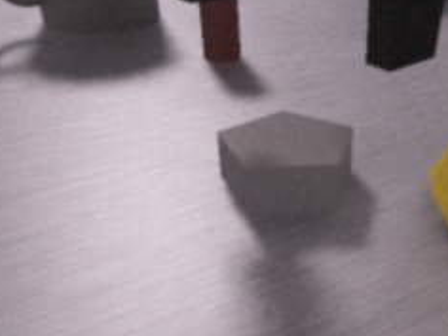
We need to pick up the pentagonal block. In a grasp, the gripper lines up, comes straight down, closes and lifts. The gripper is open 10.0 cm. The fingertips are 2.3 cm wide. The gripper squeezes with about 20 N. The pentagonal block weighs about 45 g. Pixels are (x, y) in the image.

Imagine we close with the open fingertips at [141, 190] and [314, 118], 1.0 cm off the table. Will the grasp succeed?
Yes
